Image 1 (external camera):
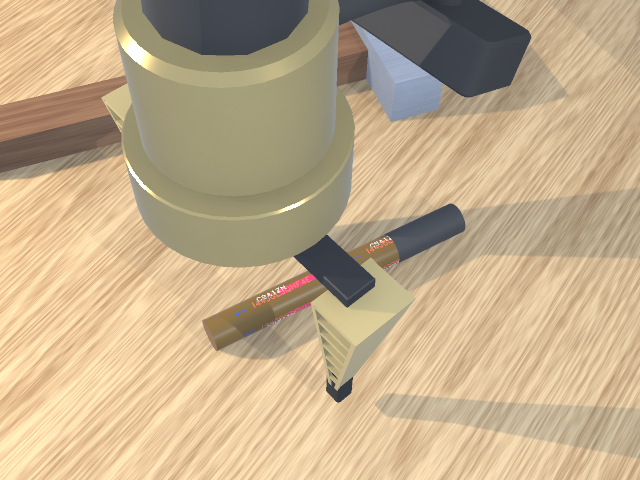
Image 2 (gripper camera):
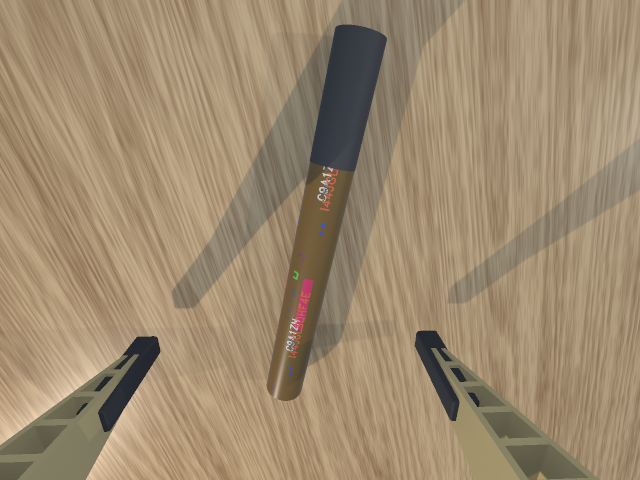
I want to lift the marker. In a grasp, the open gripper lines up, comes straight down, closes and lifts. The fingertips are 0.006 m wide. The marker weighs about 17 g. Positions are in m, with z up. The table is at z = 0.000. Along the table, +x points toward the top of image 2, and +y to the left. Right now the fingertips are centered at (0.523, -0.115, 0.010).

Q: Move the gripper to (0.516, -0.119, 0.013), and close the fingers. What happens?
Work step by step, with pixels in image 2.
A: Open fingertips: (167, 362) and (424, 356)
Their height above the table: 0.013 m
Way in: clear.
The fingers overlap it by 0.003 m from their tips.
They meet a corner or a slope.
That's too steep for friction to hold.
Answer: It slips out of the fingers as they lift.

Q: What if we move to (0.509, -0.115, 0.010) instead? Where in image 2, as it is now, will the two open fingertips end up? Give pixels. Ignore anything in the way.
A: (165, 370) and (411, 364)

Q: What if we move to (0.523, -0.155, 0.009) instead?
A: (257, 340) and (505, 335)

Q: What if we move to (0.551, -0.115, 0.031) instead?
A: (114, 313) and (444, 307)
